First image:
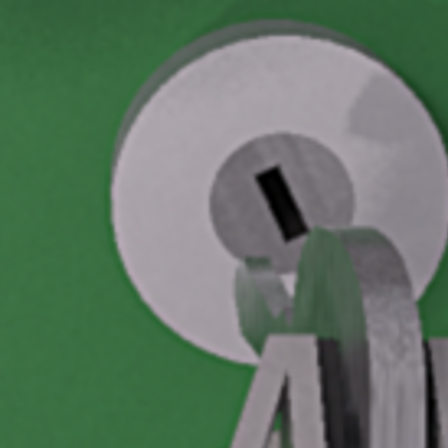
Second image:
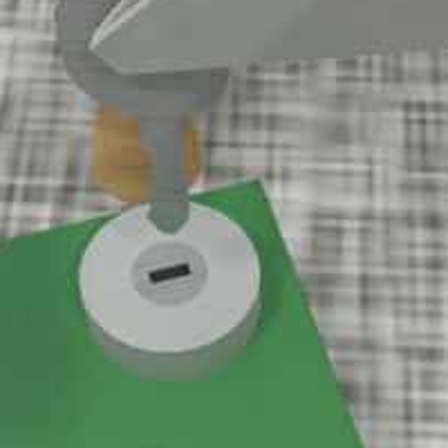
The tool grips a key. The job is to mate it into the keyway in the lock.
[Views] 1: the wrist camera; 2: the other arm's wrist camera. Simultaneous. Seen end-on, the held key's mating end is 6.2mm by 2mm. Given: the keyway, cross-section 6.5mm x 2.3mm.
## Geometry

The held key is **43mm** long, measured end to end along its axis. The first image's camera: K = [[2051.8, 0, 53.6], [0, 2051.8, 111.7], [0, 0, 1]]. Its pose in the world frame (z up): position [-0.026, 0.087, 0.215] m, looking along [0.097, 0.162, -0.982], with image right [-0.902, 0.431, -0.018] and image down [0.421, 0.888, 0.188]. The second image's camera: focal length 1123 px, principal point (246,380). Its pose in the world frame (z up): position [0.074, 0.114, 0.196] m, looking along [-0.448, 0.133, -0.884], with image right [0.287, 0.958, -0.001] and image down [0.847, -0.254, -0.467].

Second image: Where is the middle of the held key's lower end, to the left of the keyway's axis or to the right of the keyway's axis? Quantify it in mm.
Right, 0.7 mm

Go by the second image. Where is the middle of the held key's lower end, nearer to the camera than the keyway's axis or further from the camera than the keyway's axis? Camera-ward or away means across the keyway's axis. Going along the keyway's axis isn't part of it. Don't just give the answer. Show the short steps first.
The second image: leading end at (169,228), keyway at (169,273)
The first image: leading end at (247,284), keyway at (282,203)
Let g be the gap along the axis, d the offset away from the second image's camera, and s the offset to the right in the second image
s ≈ 0.7 mm
In the second image it looks 6.3 mm out along the axis: 0.55 g + 0.83 d = 6.3
In the first image it looks -4.6 mm across the axis (right is positive): 0.99 d - 0.11 s = -4.6
Solving: g = 18.3 mm, d = -4.6 mm
Answer: Nearer

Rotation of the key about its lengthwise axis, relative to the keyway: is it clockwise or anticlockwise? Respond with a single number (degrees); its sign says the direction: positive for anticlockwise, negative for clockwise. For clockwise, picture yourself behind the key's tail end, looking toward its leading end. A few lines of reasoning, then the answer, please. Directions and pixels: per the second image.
Across its leading end, its midline runs from (162,227) to (175,229)
Matched to the keyway, that would run from (163,230) to (175,227)
So it's rolled about 26° clockwise
Answer: -26

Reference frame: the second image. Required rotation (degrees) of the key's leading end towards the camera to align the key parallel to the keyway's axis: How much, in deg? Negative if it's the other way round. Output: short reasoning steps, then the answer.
If it were straight, the key would be seen about 36° from end-on
It's seen about 43° from end-on
Its tail end leans 43 - 36 = 7° further from the camera, so its leading end points nearer to the camera
Answer: -7
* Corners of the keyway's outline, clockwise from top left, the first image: (253,175), (278,163), (310,232), (285,243)
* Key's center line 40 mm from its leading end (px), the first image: (384,440)
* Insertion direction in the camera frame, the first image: [0.02, -0.19, 0.98]
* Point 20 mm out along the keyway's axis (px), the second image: (161,195)
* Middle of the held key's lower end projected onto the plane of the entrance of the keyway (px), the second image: (176,297)
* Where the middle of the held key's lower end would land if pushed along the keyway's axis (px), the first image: (231,225)
